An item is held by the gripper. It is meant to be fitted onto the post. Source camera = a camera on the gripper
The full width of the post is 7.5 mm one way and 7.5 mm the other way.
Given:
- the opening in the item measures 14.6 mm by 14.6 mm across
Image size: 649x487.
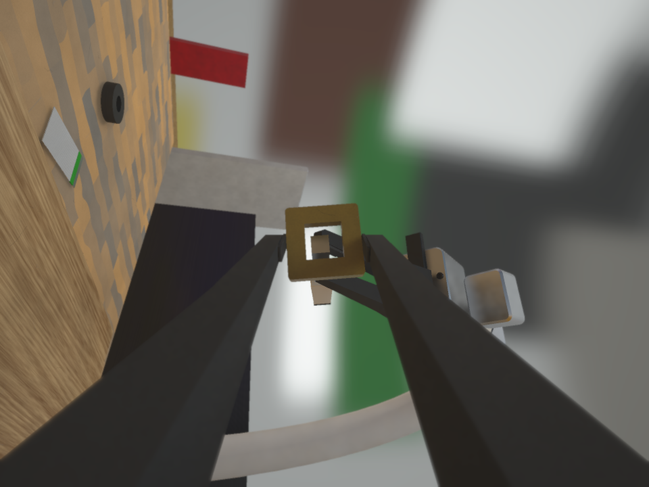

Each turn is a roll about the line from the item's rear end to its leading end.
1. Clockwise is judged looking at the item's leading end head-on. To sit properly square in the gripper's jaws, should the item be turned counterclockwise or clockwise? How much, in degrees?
4° counterclockwise

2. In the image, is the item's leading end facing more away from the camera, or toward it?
away

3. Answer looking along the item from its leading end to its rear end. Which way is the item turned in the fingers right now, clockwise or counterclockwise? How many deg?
4° clockwise
